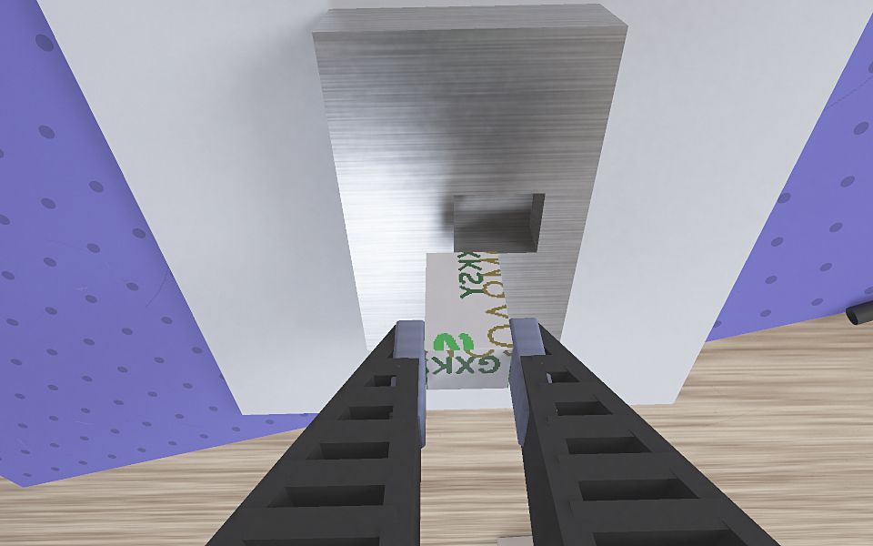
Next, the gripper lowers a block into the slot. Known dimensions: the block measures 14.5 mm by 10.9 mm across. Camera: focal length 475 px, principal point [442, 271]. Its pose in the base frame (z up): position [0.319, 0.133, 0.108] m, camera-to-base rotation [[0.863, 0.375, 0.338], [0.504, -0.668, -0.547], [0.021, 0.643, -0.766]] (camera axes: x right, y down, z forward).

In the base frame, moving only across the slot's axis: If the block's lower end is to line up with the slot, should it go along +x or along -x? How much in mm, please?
+x, 4.6 mm
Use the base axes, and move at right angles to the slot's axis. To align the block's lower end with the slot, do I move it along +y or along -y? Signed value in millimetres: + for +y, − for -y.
8.6
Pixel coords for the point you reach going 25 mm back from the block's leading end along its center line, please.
[467, 366]
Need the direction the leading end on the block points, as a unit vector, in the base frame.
[0.01, 0.00, -1.00]
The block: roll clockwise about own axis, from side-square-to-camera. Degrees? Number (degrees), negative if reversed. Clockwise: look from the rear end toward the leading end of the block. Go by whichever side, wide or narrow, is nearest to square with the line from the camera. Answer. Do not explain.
3.8
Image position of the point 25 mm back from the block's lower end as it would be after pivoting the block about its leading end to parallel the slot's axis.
[468, 366]
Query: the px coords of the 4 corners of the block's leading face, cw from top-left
[426, 252], [497, 250], [494, 290], [427, 291]
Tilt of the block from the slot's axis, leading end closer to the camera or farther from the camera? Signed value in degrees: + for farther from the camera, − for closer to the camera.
0.1
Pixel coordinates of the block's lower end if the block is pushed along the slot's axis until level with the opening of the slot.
[459, 244]
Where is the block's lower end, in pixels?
[461, 272]
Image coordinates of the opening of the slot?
[497, 225]
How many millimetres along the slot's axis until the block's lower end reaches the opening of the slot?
9.8 mm
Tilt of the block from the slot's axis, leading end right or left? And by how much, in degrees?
right, 0.3 deg
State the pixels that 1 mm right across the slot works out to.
4.6
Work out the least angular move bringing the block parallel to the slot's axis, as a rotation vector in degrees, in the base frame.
[0, 0, 0]
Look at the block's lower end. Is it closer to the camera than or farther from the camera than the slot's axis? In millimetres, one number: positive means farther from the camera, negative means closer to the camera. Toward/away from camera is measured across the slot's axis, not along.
3.7
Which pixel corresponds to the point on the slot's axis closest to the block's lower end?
[502, 252]
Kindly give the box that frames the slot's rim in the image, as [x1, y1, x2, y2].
[453, 193, 545, 254]
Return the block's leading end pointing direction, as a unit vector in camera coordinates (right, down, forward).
[-0.01, -0.64, 0.77]
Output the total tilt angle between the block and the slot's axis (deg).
0.3 deg
